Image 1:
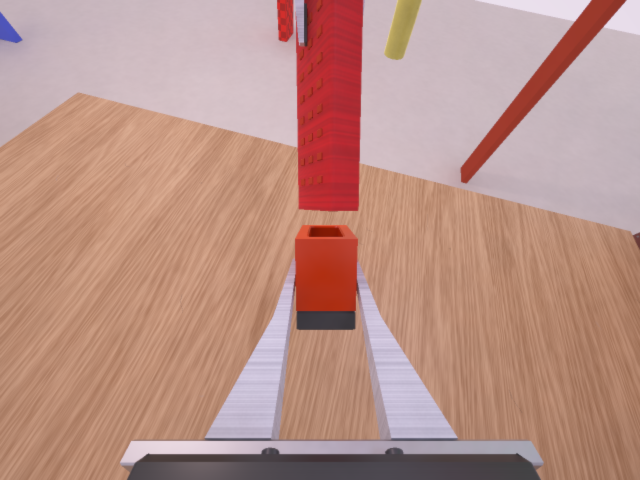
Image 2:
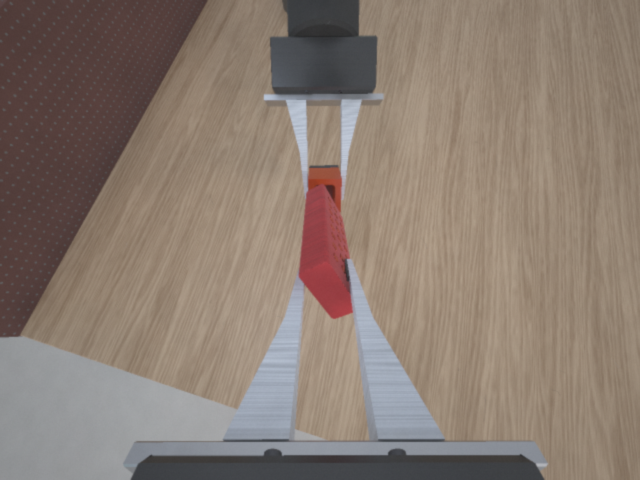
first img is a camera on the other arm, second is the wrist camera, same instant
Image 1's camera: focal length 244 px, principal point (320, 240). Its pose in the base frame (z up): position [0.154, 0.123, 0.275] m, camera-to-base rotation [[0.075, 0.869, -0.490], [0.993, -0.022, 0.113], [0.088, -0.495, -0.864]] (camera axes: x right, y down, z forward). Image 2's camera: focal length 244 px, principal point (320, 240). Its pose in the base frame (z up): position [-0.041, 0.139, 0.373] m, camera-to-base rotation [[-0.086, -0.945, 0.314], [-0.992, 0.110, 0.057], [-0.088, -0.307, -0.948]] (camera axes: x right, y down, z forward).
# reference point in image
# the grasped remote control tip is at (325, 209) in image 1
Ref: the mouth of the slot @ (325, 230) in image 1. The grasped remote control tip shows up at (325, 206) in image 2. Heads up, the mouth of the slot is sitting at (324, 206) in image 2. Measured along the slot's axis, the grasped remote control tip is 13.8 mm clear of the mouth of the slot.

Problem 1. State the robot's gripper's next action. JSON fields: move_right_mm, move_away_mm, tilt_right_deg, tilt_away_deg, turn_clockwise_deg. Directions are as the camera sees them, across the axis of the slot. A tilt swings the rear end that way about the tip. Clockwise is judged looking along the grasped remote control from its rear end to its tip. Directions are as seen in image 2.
{"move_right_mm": -0.1, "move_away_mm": 5.9, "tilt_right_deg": 0, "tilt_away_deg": -2, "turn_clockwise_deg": 28}
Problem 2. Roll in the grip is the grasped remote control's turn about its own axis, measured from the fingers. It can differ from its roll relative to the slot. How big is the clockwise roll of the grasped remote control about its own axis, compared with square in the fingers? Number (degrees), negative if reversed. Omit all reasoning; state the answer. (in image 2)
-28
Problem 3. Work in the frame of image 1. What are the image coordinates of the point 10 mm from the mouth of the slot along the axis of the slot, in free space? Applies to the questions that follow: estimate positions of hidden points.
(325, 215)
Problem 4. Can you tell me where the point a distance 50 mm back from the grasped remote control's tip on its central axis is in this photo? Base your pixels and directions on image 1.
(326, 123)
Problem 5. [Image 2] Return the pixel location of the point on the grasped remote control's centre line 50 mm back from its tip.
(326, 233)
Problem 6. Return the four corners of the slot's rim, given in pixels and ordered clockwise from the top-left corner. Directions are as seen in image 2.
(314, 185), (335, 185), (334, 225), (315, 225)
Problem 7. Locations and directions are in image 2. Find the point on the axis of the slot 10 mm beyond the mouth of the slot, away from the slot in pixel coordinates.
(325, 210)
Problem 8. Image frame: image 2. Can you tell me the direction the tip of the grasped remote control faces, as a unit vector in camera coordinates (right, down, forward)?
[-0.01, -0.55, 0.84]
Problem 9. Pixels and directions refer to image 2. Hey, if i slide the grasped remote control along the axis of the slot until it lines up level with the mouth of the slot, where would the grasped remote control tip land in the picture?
(324, 201)
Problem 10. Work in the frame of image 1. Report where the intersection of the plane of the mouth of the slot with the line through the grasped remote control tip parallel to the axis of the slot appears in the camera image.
(325, 232)
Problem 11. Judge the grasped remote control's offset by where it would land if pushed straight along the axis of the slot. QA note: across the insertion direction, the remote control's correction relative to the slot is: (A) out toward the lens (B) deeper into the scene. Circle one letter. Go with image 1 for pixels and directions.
B
